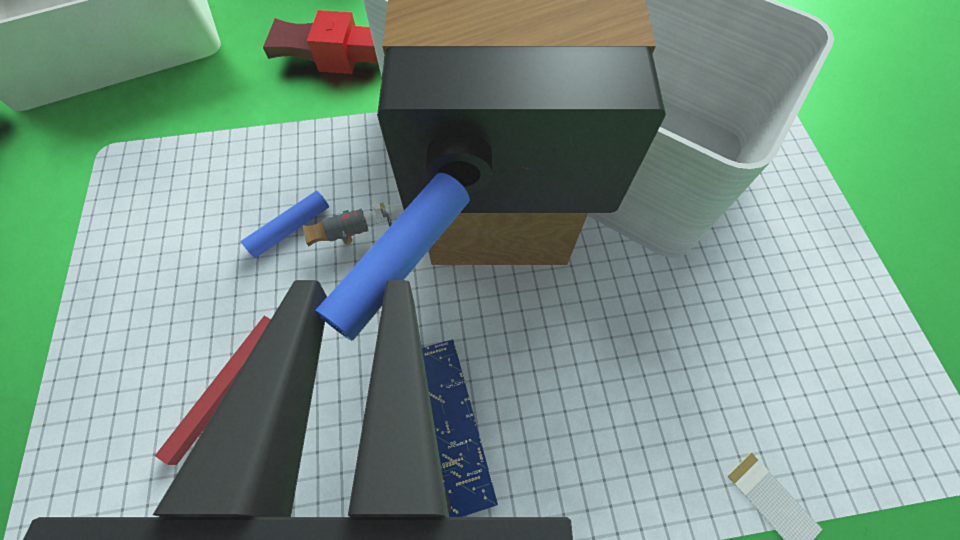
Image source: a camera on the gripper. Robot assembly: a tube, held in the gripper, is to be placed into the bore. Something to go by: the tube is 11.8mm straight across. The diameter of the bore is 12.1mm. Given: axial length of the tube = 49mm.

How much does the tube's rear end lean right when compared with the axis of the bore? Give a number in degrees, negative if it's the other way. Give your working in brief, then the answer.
Tip at (452, 189)
30 mm back along its center line: (384, 268)
If it were straight, that would be at (449, 287)
The difference has a component of 66.8 px left
At about 3.9 px/mm, that's 66.8 / 3.9 = 17.1 mm
Its rear end leans asin(17.1 / 30) = 35° that way, so its tip points right
So: -35
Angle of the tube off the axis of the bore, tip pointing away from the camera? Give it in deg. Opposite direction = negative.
-3
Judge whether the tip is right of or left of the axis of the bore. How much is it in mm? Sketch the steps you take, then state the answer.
Tip at (452, 189), bore at (459, 174)
Gap along the axis ≈ 3.5 mm
Pushed straight in, it lands at (452, 178)
Its miss has a component of 6.3 px left
Scale that way ≈ 3.53 px/mm
Offset = 6.3 / 3.53 = 1.8 mm
So: 1.8 mm left
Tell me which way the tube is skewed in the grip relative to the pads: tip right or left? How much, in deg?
35° right
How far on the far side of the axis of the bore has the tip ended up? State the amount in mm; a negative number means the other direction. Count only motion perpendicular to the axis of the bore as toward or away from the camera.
+2.0
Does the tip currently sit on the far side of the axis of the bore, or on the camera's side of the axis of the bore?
far side
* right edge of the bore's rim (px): (480, 175)
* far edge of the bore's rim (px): (458, 187)
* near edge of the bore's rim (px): (459, 161)
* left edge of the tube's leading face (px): (435, 178)
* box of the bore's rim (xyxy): [437, 161, 480, 187]
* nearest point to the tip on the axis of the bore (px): (458, 185)
